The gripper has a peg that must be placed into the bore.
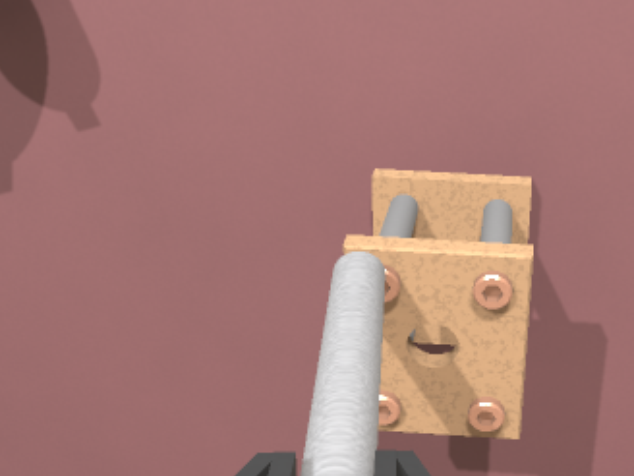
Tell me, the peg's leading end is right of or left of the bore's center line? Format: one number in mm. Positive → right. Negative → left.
-12.9
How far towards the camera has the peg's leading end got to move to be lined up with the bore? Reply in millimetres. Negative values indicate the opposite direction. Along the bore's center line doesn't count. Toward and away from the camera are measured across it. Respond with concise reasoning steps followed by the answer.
Tip at (359, 274), bore at (432, 345)
Gap along the axis ≈ 3.1 mm
Pushed straight in, it lands at (363, 263)
Its miss has a component of 63.9 px towards the camera
Scale that way ≈ 5.77 px/mm
Offset = 63.9 / 5.77 = 11.1 mm
So: -11.1
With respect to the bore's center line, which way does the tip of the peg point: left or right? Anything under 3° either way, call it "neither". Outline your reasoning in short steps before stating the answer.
Tip at (359, 274)
30 mm back along its center line: (344, 418)
If it were straight, that would be at (308, 416)
The difference has a component of 35.7 px right
At about 9.4 px/mm, that's 35.7 / 9.4 = 3.8 mm
Its rear end leans asin(3.8 / 30) = 7° that way, so its tip points left
So: left
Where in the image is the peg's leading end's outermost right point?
(384, 278)
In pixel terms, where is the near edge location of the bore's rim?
(439, 324)
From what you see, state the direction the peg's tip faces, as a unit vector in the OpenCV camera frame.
[-0.08, -0.42, 0.91]
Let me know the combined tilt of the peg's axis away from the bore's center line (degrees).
7°
